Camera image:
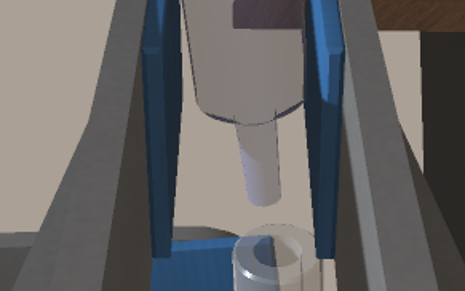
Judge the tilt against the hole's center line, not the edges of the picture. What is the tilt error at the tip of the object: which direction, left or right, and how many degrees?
Right, 3°

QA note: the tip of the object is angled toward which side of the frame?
Right

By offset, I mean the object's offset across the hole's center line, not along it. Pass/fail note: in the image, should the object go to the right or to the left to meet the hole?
To the right

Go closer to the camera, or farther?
Closer.

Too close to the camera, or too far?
Too far.

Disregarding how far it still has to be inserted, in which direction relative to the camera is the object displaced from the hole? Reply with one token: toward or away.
away
